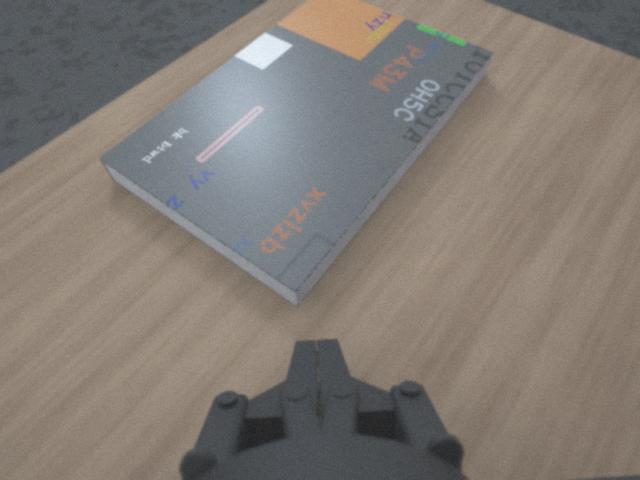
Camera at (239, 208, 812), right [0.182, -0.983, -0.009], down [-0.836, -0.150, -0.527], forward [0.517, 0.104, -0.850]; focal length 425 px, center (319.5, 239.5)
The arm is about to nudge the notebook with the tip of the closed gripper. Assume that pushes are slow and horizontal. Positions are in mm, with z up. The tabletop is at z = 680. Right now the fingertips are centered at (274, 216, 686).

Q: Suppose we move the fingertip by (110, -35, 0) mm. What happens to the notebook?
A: It slides along with almost no turn.
